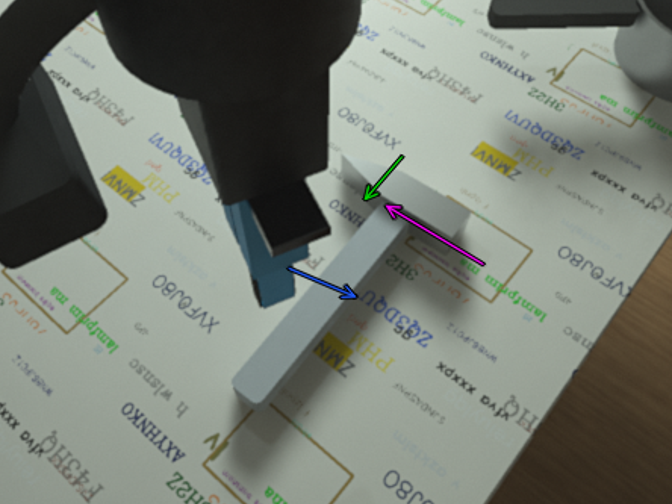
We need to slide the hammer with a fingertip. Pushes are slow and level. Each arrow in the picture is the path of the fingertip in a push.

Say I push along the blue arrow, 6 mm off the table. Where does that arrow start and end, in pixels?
From [288, 268] to [354, 296]

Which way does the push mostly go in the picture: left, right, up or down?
right

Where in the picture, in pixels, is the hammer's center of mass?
[401, 213]

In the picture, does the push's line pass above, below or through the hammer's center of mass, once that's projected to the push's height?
Below it

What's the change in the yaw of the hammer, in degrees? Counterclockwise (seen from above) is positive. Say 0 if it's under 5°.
23
